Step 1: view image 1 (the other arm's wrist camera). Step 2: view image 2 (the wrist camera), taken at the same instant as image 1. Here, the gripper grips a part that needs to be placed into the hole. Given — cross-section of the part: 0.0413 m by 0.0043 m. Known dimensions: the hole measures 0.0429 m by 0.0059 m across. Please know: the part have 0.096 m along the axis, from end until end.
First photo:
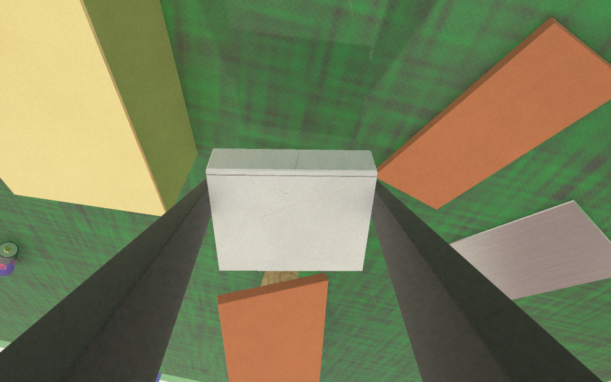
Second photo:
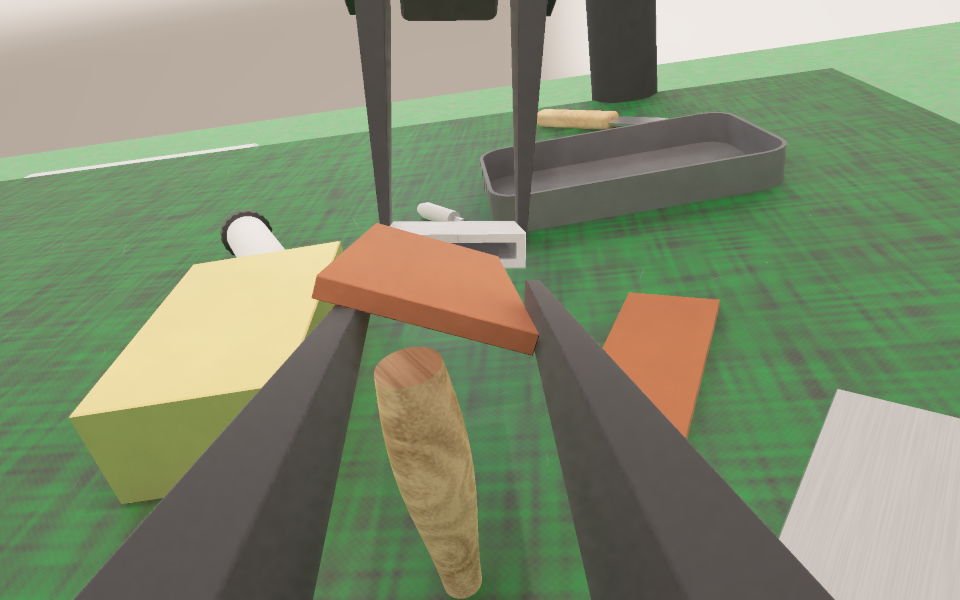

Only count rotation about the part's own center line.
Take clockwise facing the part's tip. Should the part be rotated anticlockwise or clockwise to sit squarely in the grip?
Clockwise
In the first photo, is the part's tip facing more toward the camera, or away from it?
Toward
